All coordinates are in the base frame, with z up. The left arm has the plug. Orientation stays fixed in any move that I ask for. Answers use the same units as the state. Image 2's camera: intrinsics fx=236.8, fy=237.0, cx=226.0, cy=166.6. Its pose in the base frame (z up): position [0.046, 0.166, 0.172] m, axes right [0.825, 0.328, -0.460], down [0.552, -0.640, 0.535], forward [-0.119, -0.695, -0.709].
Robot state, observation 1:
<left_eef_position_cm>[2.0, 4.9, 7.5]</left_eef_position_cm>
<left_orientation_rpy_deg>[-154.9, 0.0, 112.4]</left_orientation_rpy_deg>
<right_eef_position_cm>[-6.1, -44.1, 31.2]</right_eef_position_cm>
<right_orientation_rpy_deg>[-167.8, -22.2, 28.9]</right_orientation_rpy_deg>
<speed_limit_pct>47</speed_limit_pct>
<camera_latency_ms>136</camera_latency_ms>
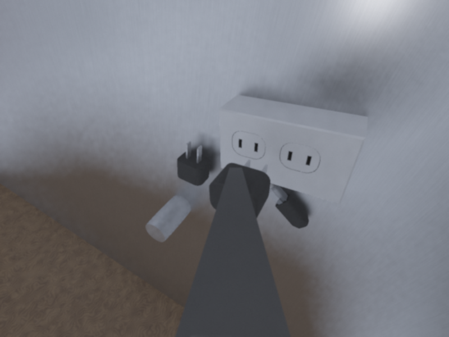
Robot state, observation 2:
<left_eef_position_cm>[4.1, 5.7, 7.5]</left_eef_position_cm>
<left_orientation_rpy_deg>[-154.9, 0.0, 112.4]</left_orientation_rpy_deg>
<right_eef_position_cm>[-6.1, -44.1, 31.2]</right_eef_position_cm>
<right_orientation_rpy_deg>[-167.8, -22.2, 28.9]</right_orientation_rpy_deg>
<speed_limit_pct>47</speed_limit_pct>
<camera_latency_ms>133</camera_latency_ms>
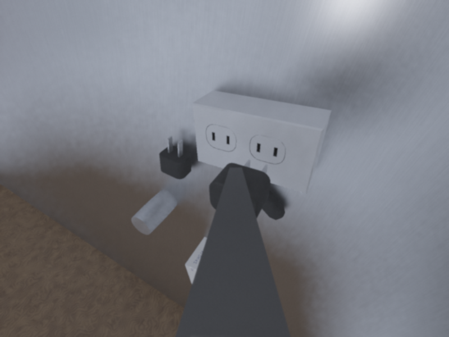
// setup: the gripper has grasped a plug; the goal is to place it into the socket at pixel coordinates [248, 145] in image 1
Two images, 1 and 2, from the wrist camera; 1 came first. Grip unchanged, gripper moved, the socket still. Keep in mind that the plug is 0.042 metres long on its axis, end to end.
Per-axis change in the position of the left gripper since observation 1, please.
[2.1, 0.8, 0.0]

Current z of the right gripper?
31.2 cm
